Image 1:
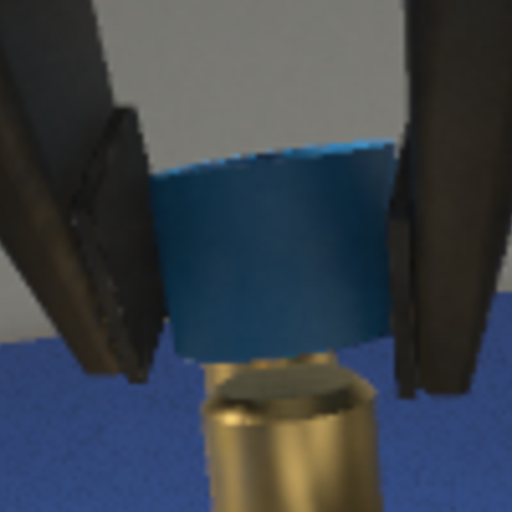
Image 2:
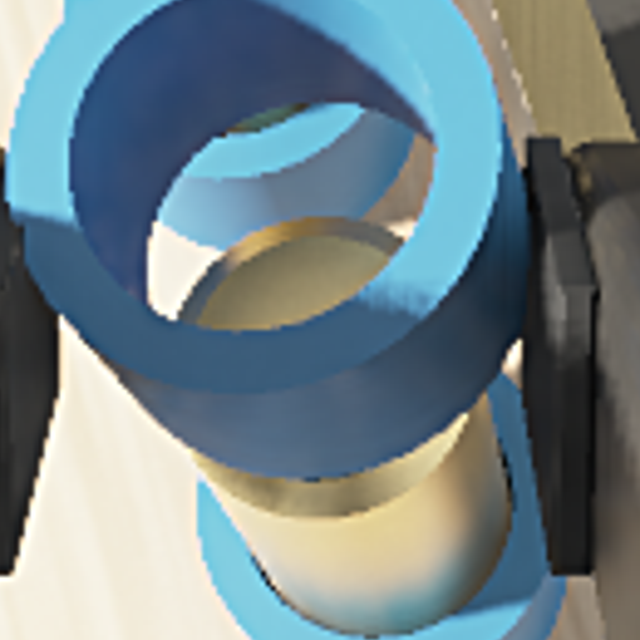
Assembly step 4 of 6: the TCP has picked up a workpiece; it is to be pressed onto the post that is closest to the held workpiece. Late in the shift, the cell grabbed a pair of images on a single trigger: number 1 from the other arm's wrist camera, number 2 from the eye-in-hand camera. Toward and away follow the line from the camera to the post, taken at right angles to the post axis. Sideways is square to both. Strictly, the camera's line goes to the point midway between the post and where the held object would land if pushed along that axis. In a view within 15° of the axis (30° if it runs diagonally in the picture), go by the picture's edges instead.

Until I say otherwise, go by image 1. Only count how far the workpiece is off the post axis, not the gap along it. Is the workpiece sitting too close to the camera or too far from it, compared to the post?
Too far
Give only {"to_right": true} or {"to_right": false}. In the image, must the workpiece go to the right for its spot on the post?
{"to_right": false}
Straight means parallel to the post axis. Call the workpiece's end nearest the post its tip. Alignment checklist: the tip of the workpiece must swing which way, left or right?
left
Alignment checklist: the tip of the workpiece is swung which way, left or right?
right
